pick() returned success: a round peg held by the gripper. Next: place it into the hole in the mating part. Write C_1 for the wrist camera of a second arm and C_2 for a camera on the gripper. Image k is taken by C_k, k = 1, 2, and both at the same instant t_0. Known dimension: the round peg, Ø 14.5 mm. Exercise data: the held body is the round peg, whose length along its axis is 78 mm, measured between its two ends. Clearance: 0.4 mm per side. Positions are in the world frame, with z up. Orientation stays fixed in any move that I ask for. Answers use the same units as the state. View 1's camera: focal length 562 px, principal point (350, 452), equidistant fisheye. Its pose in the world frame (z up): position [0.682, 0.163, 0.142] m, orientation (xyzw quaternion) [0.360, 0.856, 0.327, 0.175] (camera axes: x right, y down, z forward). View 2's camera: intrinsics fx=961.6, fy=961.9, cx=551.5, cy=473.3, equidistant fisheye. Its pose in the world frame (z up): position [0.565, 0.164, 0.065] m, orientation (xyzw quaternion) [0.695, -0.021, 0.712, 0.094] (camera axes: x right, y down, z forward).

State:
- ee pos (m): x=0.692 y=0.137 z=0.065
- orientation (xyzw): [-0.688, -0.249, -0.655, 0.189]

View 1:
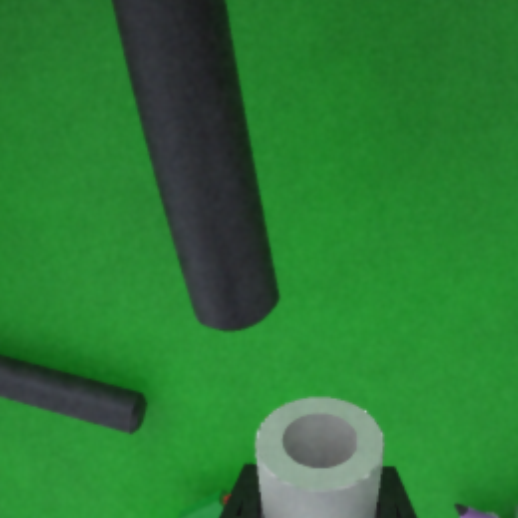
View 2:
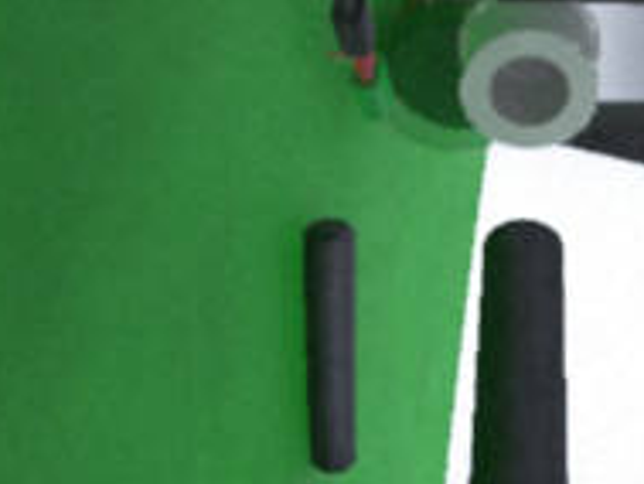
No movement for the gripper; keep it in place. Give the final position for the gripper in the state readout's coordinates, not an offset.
x=0.692 y=0.137 z=0.065
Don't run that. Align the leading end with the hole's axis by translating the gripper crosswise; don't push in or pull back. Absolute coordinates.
x=0.683 y=0.148 z=0.065
